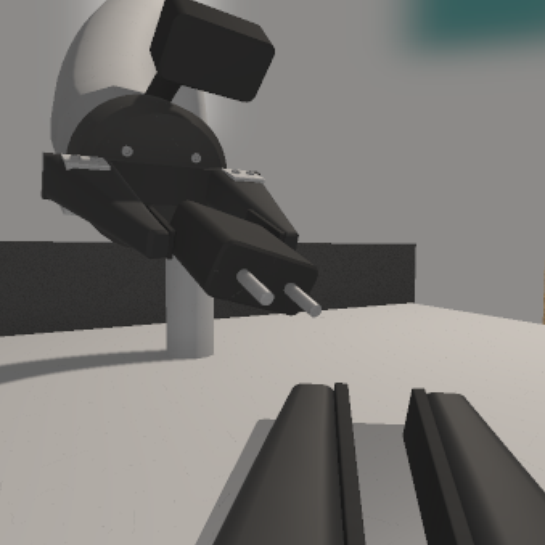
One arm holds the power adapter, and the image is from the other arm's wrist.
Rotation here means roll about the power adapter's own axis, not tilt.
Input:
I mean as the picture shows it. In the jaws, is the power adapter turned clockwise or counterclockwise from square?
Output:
clockwise
